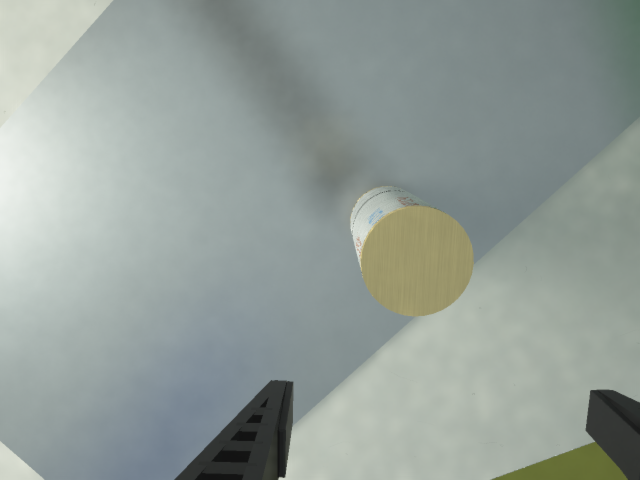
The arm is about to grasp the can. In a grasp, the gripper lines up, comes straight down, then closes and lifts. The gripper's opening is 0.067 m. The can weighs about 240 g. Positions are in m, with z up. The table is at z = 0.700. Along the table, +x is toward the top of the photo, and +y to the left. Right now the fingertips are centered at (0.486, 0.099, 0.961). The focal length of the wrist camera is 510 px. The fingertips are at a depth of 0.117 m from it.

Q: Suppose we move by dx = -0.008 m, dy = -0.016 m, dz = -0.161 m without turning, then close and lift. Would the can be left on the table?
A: No.
